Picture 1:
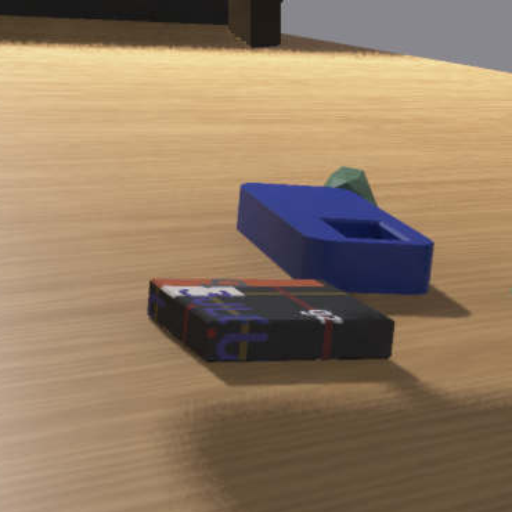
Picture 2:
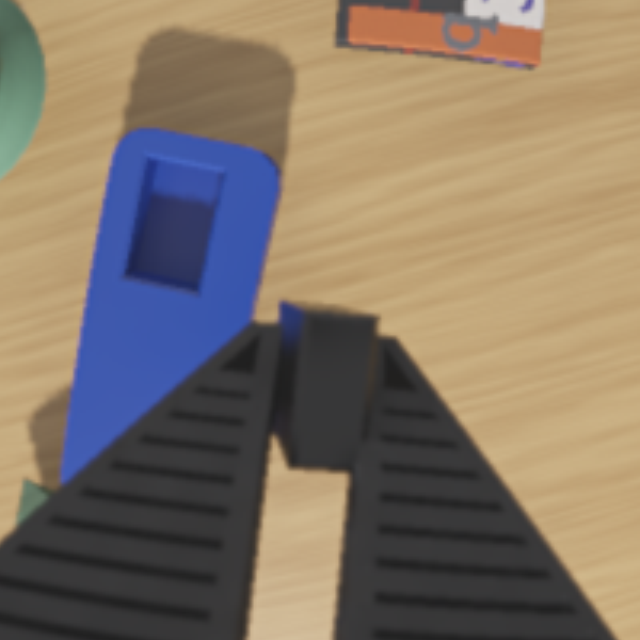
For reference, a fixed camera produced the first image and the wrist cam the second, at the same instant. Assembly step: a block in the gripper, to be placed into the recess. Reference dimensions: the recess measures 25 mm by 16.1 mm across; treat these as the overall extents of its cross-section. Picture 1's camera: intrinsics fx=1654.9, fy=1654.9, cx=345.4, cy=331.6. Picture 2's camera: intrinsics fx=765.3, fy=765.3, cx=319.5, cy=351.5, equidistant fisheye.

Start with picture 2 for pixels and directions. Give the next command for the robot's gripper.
Swing the block's tail end 9° left and 7° toward the bottom of the picture, pivoting on its tip. Twist it 7° clockwise, as seen from its tail end. Move the block 28.6 mm left and 17.3 mm toward the top of the picture. Then guide it straight in.
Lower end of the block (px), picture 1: x=254, y=39
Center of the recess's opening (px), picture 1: x=364, y=229
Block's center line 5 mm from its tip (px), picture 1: x=254, y=20
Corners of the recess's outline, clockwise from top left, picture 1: x=322, y=218, x=378, y=221, x=407, y=240, x=348, y=237
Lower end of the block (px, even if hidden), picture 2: x=301, y=360
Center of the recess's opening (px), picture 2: x=171, y=224
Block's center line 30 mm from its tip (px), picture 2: x=333, y=393
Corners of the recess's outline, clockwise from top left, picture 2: x=146, y=156, x=222, y=172, x=197, y=292, x=123, y=275
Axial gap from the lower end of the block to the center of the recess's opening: 46.2 mm
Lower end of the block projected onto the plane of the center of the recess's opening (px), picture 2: x=312, y=309
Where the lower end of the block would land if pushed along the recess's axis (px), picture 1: x=238, y=215
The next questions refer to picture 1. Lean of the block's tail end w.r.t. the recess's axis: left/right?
Left
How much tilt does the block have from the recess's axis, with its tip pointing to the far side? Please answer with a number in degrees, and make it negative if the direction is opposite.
10
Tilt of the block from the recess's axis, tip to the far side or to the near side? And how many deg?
Far side, 10°
